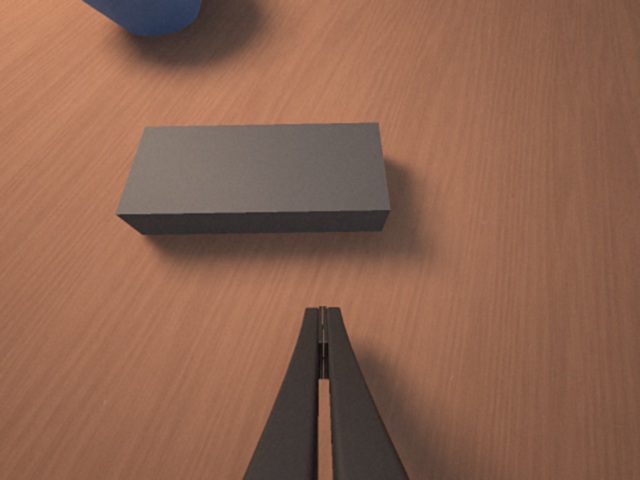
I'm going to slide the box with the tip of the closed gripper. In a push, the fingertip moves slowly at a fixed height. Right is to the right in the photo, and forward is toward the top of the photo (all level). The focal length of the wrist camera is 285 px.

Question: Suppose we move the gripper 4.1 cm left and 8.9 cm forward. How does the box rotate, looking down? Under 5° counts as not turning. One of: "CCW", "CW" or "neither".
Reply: neither

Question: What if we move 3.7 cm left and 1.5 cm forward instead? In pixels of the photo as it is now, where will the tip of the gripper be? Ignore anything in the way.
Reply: (247, 290)
